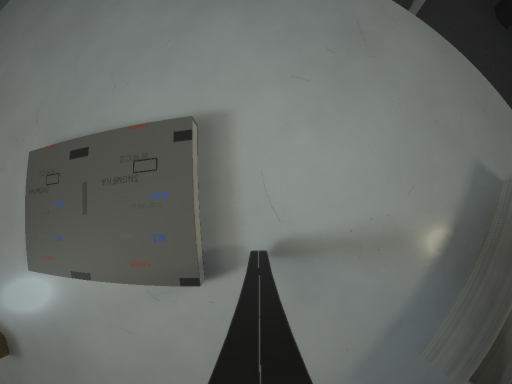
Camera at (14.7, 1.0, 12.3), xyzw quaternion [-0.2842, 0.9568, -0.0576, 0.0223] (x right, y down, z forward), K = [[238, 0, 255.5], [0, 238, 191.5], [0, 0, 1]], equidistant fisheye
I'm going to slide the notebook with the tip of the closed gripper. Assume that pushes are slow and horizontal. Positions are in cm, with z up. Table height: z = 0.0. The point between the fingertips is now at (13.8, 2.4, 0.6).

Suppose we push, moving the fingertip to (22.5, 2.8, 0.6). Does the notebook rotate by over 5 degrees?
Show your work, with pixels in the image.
The push goes from (258, 255) to (125, 169).
In the image, it goes mostly left.
The center of mass is at (91, 206).
The push's line passes above the center of mass.
Pushing left, above the center of mass, turns it counterclockwise.
Answer: Yes

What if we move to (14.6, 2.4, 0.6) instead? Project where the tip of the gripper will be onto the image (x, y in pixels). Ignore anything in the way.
(245, 246)

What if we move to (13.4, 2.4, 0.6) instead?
(265, 259)

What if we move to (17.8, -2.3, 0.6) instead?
(243, 134)

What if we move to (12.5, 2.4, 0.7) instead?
(280, 269)

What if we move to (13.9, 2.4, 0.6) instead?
(257, 254)
